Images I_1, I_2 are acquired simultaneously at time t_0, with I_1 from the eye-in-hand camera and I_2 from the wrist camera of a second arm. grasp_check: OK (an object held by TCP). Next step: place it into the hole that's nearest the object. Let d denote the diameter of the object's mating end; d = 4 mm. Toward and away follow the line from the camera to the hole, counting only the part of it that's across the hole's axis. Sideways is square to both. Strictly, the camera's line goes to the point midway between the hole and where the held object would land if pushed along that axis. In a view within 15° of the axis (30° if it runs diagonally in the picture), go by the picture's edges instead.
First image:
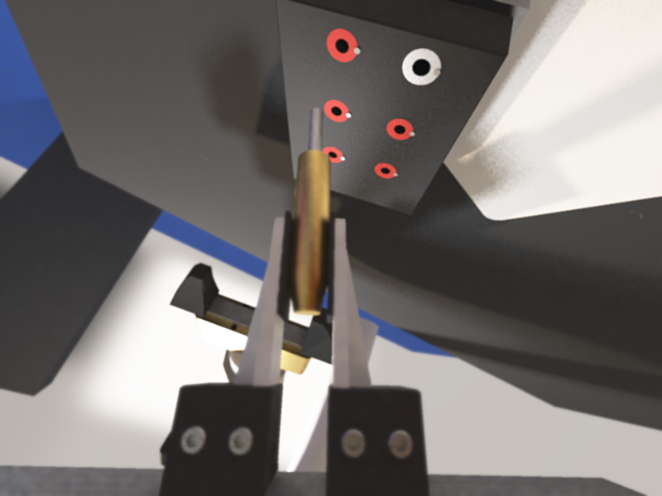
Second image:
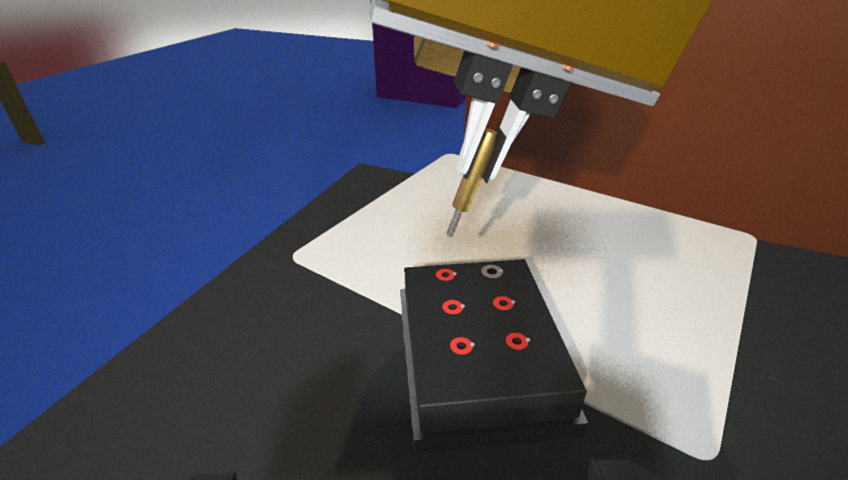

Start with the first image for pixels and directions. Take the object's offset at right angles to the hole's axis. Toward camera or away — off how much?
1.7 mm away from the camera.
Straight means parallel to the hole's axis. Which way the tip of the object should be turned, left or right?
It should be turned to the right.
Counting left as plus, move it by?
1.8 mm
